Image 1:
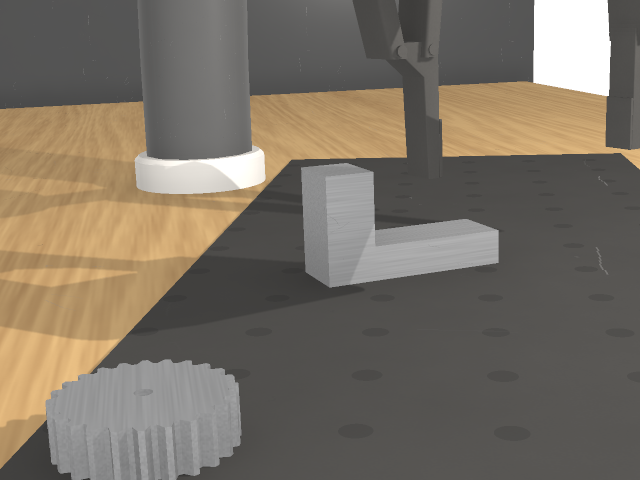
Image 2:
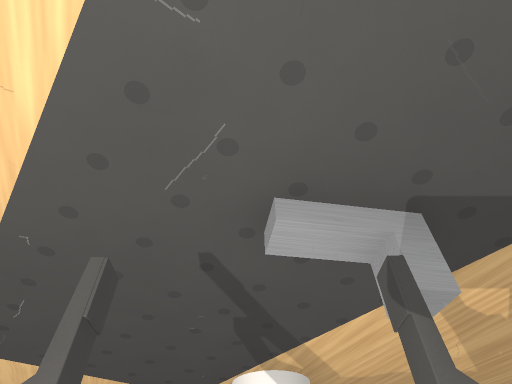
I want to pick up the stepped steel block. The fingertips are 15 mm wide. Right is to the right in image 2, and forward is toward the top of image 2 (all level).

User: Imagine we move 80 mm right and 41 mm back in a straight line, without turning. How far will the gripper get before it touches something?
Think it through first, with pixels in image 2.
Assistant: Path of the gripper's tip: [248, 267] to [411, 312]
Height above the table: 46 mm to 46 mm
After 16 mm, a finger hits the stepped steel block at [415, 285].
Answer: About 16 mm
